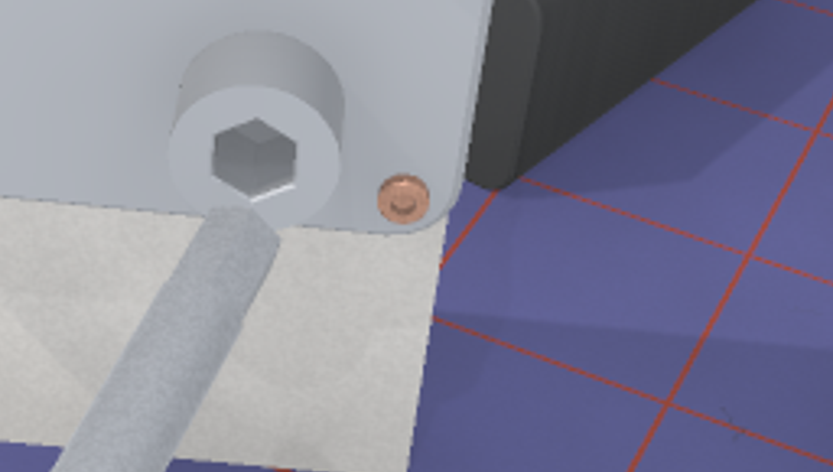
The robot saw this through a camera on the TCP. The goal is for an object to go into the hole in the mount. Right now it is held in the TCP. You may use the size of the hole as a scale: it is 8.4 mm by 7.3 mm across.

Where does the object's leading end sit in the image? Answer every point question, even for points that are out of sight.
(243, 234)
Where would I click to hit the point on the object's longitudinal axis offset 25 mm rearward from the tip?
(127, 439)
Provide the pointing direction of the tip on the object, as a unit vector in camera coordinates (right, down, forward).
[0.35, -0.73, 0.59]
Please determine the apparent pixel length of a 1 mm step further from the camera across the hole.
9.4
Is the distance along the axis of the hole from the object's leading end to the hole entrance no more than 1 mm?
No
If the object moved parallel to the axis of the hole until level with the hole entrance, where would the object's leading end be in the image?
(253, 163)
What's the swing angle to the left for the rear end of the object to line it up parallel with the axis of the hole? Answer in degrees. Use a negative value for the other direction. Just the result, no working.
-16
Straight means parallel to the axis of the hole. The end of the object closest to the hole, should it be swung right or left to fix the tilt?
It should be swung left.
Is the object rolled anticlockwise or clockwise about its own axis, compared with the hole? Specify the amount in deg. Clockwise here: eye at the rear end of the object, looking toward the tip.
Clockwise, 12°
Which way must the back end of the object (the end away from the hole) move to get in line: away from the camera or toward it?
Toward it
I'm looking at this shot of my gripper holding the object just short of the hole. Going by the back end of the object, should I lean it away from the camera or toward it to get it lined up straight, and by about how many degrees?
Toward the camera, 8°
